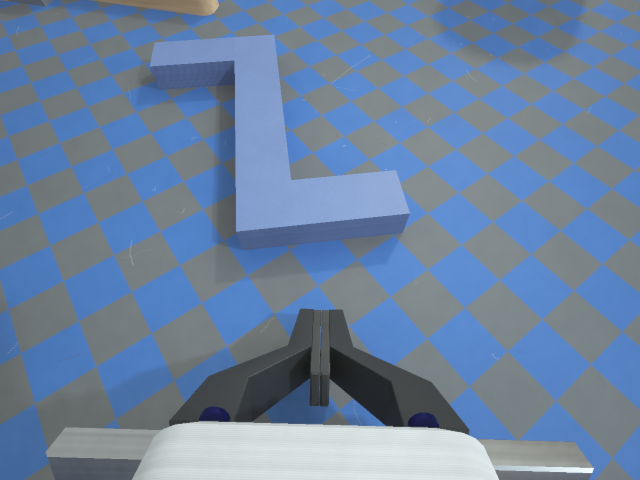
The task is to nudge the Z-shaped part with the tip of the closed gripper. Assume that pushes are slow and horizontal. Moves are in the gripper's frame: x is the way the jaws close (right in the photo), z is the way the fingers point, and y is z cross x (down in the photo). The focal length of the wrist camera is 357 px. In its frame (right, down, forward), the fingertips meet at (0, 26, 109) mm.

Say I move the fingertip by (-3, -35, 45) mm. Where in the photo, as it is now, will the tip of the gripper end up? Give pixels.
(316, 181)

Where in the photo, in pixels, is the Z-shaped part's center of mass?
(261, 124)

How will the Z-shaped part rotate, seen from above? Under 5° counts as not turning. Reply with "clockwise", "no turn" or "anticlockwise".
anticlockwise

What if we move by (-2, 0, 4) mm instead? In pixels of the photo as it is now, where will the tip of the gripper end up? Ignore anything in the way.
(316, 315)
